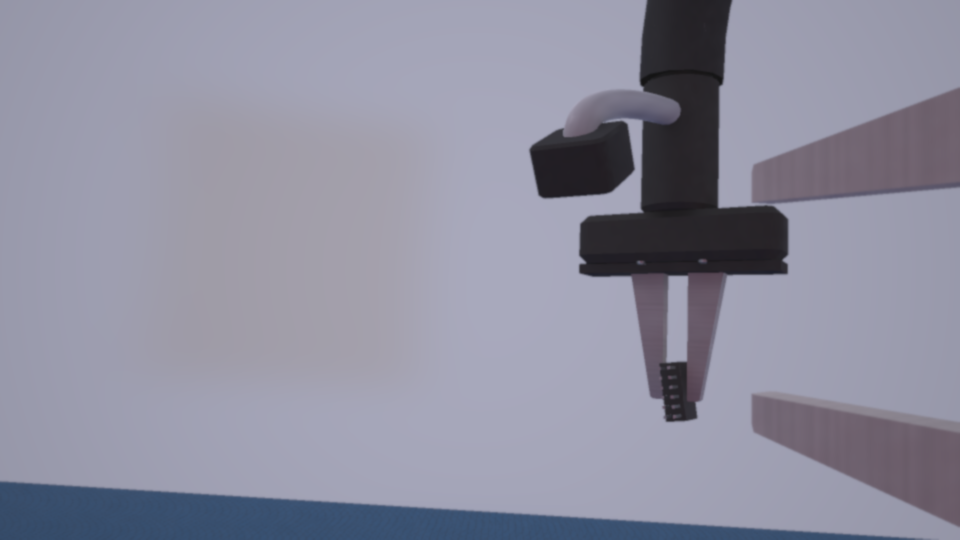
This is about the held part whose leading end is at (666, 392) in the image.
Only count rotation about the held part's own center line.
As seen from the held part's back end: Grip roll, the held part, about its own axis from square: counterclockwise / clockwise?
Clockwise
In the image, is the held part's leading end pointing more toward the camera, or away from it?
Toward
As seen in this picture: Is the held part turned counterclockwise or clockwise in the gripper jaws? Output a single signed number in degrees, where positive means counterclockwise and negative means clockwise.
8
